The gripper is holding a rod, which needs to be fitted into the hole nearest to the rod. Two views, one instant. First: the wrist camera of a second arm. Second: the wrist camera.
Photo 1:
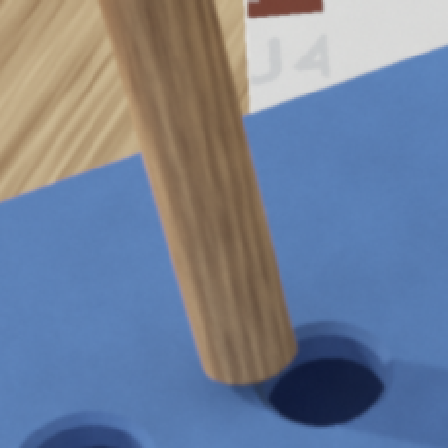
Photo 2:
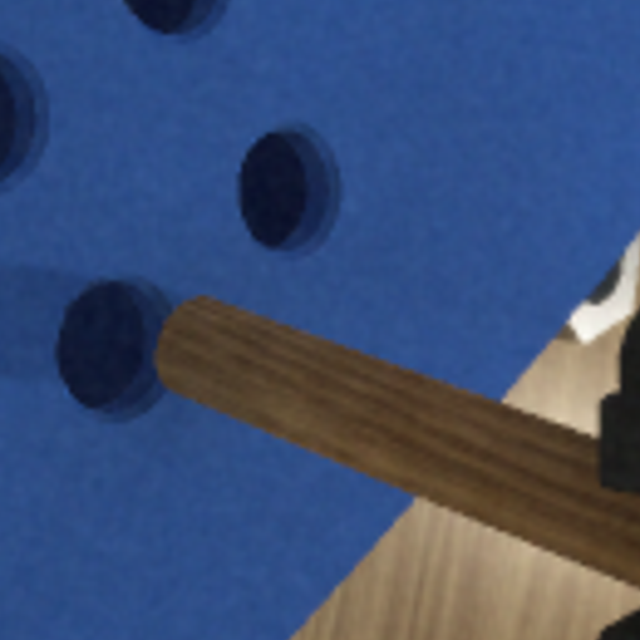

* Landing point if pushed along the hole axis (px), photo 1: x=252, y=367
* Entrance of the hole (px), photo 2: x=118, y=348
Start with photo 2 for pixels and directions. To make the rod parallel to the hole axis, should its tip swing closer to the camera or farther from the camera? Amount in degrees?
10° farther
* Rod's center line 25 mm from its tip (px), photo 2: x=375, y=417
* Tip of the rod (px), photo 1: x=250, y=359
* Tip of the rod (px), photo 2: x=188, y=343
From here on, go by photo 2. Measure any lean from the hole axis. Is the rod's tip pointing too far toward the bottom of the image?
No
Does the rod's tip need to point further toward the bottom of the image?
Yes
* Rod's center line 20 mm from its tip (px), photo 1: x=207, y=195
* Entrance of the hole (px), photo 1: x=323, y=373
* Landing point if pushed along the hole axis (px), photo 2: x=181, y=342
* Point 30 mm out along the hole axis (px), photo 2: x=317, y=381
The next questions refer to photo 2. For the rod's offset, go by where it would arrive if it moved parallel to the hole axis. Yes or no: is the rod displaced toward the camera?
No
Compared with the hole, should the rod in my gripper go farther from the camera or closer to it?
It should go closer to the camera.
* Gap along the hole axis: 1 mm
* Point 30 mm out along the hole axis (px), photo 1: x=295, y=156
